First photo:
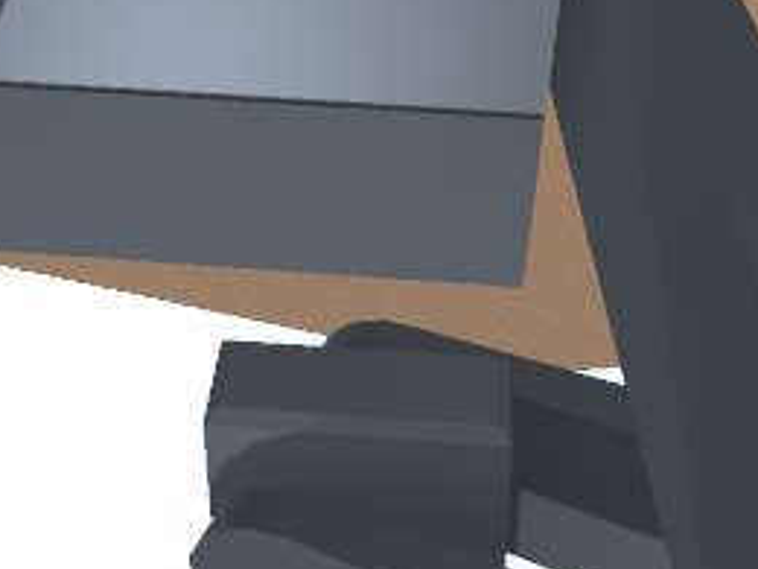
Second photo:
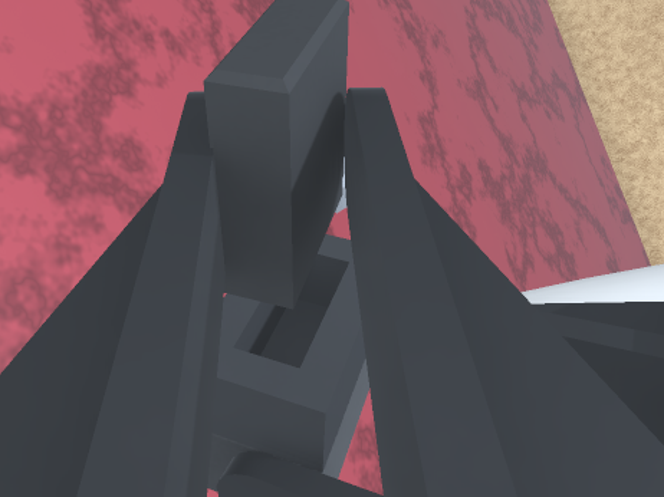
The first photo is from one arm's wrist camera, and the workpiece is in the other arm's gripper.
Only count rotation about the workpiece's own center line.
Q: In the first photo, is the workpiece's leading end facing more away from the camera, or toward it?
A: toward
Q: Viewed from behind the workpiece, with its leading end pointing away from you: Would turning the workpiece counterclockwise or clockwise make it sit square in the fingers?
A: counterclockwise
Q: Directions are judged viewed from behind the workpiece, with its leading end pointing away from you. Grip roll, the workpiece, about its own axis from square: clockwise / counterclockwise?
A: clockwise
